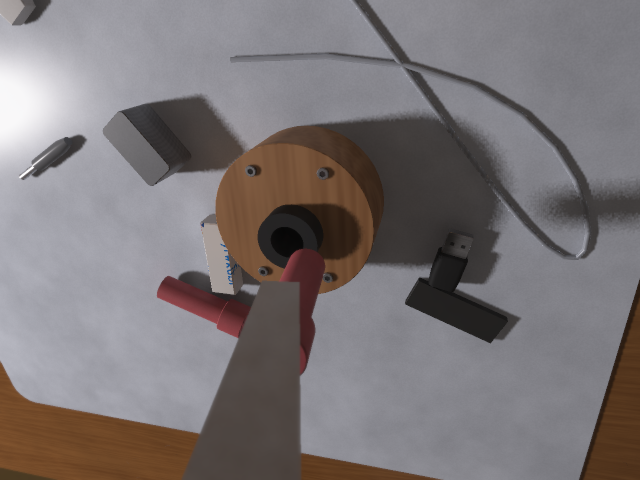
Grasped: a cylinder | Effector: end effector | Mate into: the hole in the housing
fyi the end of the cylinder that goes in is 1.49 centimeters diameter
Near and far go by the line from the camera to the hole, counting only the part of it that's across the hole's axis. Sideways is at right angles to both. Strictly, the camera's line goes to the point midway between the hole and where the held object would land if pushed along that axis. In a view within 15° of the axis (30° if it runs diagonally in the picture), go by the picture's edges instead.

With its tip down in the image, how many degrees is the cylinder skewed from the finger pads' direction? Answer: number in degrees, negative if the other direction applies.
+4
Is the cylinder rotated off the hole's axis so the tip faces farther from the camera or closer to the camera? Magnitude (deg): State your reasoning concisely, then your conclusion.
Tip at (306, 265)
10 mm back along its center line: (302, 277)
If it were straight, that would be at (299, 278)
The difference has a component of 2.1 px closer to the camera
At about 2.12 px/mm, that's 2.1 / 2.12 = 1.0 mm
Its tail end leans asin(1.0 / 10) = 6° that way, so its tip points farther from the camera
Final answer: Farther, 6°
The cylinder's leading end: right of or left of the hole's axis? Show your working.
Tip at (306, 265), hole at (286, 242)
Gap along the axis ≈ 15.0 mm
Pushed straight in, it lands at (316, 248)
Its miss has a component of 28.1 px right
Scale that way ≈ 2.31 px/mm
Offset = 28.1 / 2.31 = 12.2 mm
Final answer: Right
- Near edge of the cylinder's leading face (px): (315, 251)
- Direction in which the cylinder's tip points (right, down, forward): [0.14, -0.41, 0.90]
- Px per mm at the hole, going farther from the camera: 1.9
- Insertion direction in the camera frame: [0.26, -0.45, 0.86]
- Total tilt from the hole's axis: 7°
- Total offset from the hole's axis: 13.5 mm
